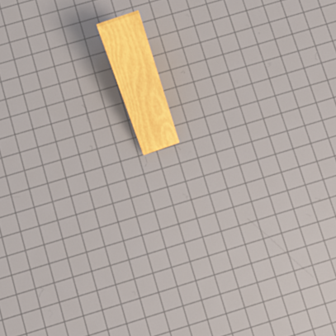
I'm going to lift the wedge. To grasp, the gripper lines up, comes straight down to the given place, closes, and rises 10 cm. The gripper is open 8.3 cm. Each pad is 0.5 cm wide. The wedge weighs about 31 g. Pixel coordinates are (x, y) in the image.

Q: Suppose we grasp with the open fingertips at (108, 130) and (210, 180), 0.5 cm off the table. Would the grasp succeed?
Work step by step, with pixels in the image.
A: Way in: clear.
The fingers overlap it by 0.2 cm from their tips.
They only catch its edge, so the first finger pushes it aside.
Answer: No.
